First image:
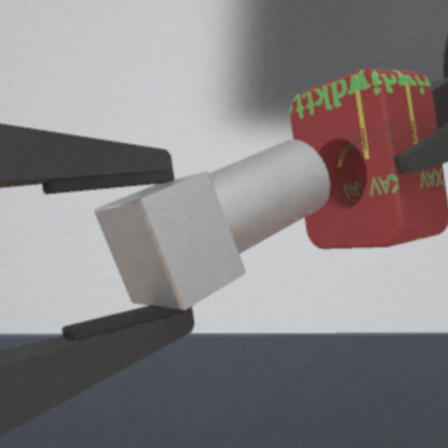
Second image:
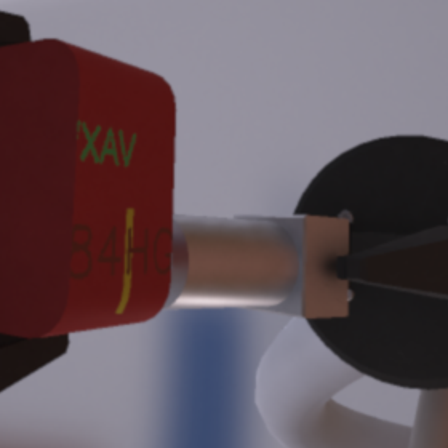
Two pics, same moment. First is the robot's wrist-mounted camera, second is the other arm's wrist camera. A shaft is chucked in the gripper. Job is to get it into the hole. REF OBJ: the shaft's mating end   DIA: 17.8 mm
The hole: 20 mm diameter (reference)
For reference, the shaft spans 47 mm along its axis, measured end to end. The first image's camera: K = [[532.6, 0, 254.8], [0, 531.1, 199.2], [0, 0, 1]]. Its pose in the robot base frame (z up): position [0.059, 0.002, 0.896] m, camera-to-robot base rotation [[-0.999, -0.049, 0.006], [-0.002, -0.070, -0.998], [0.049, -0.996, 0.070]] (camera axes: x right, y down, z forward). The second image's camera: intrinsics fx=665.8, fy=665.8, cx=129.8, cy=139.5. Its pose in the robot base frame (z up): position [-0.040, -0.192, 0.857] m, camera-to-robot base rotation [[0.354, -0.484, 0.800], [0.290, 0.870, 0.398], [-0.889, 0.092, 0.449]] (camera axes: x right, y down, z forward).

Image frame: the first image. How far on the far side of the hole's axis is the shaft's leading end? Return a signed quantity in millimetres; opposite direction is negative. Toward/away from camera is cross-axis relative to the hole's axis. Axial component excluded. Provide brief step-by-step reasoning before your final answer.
The first image: tip at [305, 173], hole at [339, 174]
The second image: tip at [148, 260], hole at [68, 192]
Let g be the gap along the axis, d the offset away from the first image's camera, and s the offset downward in the first image
s ≈ -1.2 mm
In the first image it looks 7.7 mm out along the axis: 0.69 g + 0.72 d = 7.7
In the second image it looks 11.2 mm across the axis (down is positive): -0.99 d - 0.13 s = 11.2
Solving: g = 22.8 mm, d = -11.2 mm
Answer: -11.2

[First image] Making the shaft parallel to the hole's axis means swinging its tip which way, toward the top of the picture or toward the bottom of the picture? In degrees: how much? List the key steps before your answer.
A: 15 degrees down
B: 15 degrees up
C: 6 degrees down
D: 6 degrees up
Tip at [305, 173]
30 mm back along its center line: [207, 221]
If it were straight, that would be at [196, 184]
The difference has a component of 38.2 px toward the bottom of the picture
At about 4.95 px/mm, that's 38.2 / 4.95 = 7.7 mm
Its rear end leans asin(7.7 / 30) = 15° that way, so its tip points toward the top of the picture
Answer: A

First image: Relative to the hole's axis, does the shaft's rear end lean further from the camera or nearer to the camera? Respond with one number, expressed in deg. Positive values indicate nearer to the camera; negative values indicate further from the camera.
2
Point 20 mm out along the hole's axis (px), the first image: [284, 180]
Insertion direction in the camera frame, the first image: [0.79, -0.10, 0.60]
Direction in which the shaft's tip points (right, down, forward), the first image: [0.72, -0.35, 0.60]
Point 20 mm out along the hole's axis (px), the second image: [143, 199]
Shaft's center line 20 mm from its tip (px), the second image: [225, 262]
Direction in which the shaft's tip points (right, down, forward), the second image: [-0.80, -0.12, -0.59]
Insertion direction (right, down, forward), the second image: [-0.61, -0.12, -0.78]
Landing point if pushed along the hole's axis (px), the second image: [62, 262]
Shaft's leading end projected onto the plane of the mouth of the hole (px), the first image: [369, 167]
